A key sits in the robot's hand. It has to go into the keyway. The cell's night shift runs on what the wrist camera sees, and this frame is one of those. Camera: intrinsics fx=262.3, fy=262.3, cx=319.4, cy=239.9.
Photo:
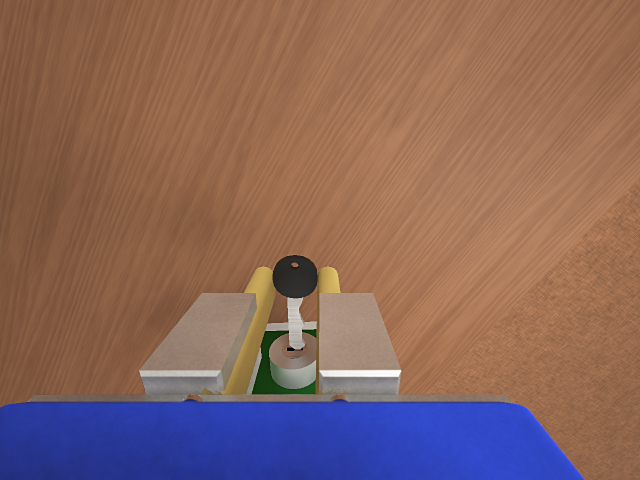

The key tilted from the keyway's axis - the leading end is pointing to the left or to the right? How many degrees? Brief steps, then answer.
Leading end at (297, 348)
50 mm back along its center line: (295, 267)
If it were straight, that would be at (292, 267)
The difference has a component of 2.5 px to the right
At about 2.01 px/mm, that's 2.5 / 2.01 = 1.2 mm
Its tail end leans asin(1.2 / 50) = 1° that way, so its leading end points to the left
Final answer: Left, 1 degree
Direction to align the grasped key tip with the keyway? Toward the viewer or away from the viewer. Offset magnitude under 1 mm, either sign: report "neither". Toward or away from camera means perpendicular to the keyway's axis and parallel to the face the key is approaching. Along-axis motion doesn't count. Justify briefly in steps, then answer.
Leading end at (297, 348), keyway at (294, 349)
Gap along the axis ≈ 3.0 mm
Pushed straight in, it lands at (298, 352)
Its miss has a component of 3.6 px toward the viewer
Scale that way ≈ 1.27 px/mm
Offset = 3.6 / 1.27 = 2.8 mm
Final answer: Away
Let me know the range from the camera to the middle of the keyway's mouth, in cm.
16.4 cm
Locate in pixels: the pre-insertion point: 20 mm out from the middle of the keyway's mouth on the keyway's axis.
(292, 319)
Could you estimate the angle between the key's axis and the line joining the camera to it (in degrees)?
49 degrees
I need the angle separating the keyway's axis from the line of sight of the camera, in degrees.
48 degrees
